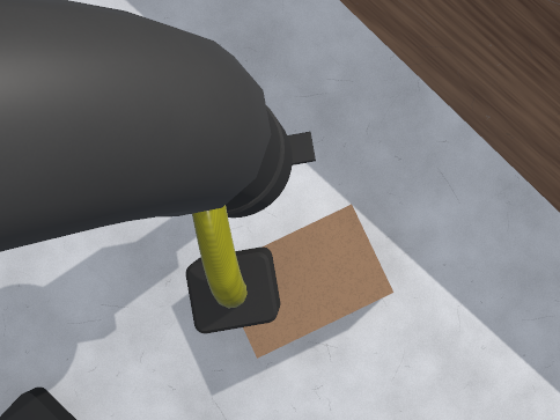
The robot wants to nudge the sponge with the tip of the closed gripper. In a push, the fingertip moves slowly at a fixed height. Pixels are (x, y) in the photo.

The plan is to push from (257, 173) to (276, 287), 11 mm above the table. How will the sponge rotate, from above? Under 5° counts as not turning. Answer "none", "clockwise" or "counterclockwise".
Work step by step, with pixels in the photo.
In the photo, it goes mostly down.
The center of mass is at (306, 279).
The push's line passes left of the center of mass.
Pushing down, left of the center of mass, turns it counterclockwise.
Answer: counterclockwise
